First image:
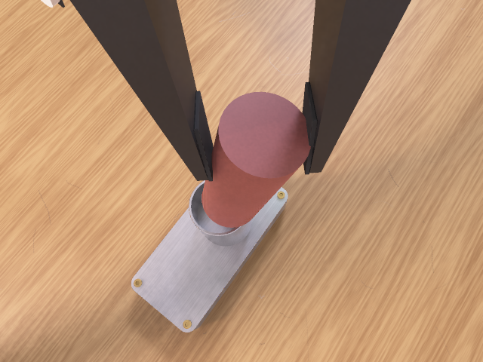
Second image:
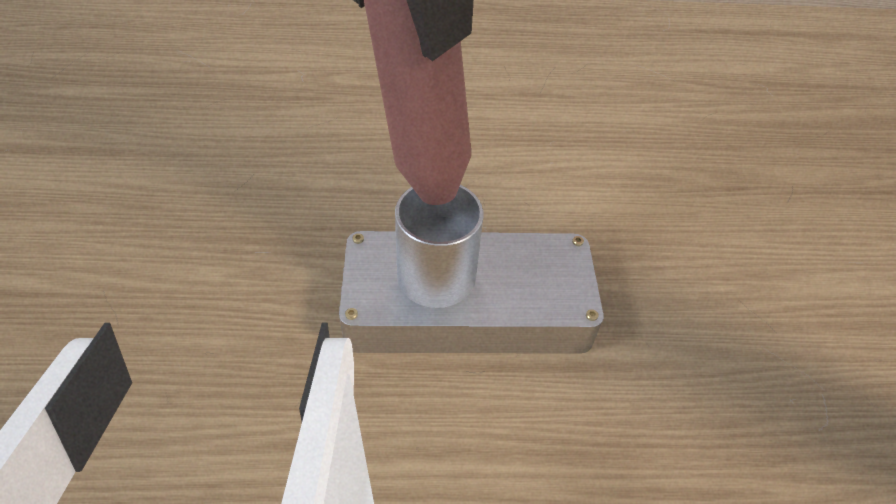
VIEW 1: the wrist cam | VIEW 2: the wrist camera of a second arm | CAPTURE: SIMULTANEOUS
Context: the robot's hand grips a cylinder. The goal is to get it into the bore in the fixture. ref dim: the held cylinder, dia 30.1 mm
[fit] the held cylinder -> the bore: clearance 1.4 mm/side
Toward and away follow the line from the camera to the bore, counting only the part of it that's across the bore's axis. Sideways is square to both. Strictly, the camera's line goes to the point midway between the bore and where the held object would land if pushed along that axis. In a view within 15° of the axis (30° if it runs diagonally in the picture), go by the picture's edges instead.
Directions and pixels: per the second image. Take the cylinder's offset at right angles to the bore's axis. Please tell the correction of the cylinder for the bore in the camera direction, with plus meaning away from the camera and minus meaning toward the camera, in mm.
-5.3 mm

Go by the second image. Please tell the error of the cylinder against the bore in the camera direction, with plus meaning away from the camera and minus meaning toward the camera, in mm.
+5.3 mm

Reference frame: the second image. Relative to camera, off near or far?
Far

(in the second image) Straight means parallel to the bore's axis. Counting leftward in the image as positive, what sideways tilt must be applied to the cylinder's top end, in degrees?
-9°

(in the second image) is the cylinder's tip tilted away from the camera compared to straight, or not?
no

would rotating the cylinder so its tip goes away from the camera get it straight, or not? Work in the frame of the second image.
yes

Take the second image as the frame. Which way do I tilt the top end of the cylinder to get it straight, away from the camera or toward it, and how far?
Toward the camera, 10 degrees

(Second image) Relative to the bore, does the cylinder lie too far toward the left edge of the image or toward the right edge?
It lies too far toward the left edge.
